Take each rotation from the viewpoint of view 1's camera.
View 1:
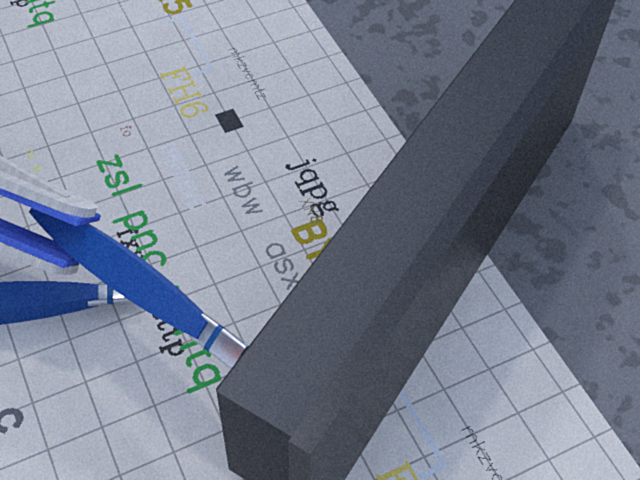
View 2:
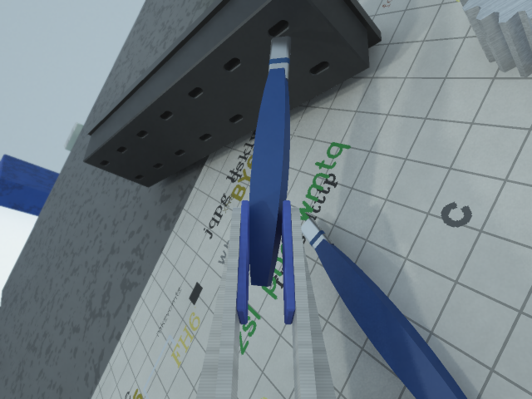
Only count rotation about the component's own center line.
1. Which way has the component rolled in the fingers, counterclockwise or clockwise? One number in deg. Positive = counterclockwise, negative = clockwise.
-16
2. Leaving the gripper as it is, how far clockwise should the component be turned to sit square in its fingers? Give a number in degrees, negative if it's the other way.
-16
